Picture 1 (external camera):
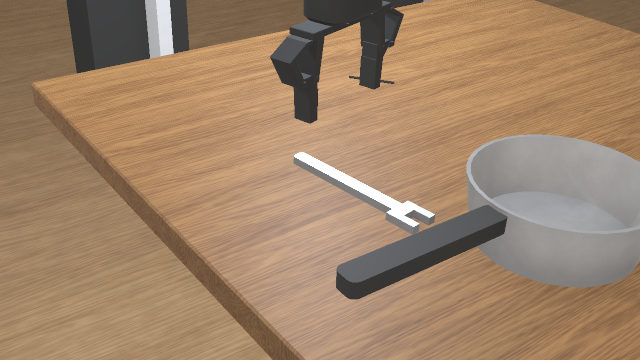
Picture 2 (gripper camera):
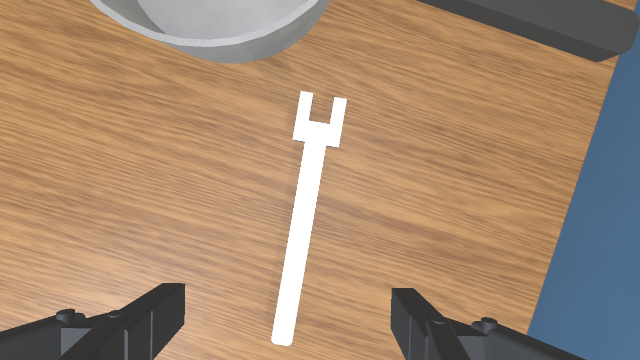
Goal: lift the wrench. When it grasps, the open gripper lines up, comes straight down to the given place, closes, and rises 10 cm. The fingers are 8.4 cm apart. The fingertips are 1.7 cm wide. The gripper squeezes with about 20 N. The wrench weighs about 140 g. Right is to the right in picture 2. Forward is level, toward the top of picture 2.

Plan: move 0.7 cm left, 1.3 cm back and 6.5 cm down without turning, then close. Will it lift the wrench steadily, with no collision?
No.

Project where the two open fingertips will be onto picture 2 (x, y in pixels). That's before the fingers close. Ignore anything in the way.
[214, 284] and [355, 287]

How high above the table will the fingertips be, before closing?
1.7 cm
